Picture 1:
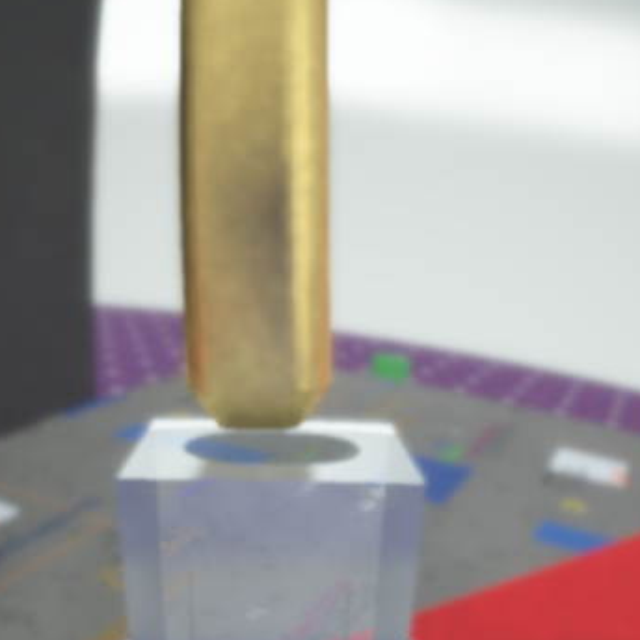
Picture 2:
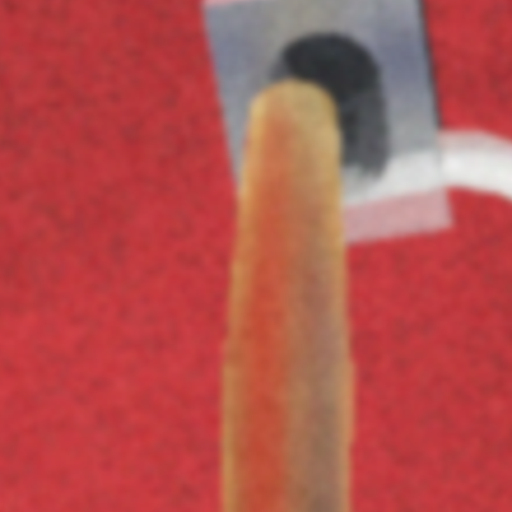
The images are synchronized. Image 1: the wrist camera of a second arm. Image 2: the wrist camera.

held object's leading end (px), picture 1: [260, 424]
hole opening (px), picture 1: [272, 446]
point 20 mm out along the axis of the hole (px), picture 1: [280, 220]
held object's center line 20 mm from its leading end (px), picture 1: [254, 209]
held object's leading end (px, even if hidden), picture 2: [292, 139]
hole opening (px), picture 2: [329, 117]
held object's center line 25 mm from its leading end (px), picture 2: [289, 247]
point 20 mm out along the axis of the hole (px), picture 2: [329, 183]
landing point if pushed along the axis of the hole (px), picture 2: [292, 136]
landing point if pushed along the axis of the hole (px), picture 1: [259, 436]
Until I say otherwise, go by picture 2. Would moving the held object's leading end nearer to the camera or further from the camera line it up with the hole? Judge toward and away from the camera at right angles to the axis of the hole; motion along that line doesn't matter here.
nearer
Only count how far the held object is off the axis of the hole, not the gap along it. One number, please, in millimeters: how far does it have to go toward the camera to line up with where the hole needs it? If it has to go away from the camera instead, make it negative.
+1.8 mm
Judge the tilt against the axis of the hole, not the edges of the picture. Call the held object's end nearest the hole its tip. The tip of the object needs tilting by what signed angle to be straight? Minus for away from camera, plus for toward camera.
-3°
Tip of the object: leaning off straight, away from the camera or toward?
Toward
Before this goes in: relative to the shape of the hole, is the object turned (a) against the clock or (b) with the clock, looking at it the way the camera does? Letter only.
b
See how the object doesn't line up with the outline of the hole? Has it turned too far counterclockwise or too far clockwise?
clockwise
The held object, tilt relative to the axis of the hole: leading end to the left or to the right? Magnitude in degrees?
1° left
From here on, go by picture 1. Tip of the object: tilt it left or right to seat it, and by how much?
Left by 3°
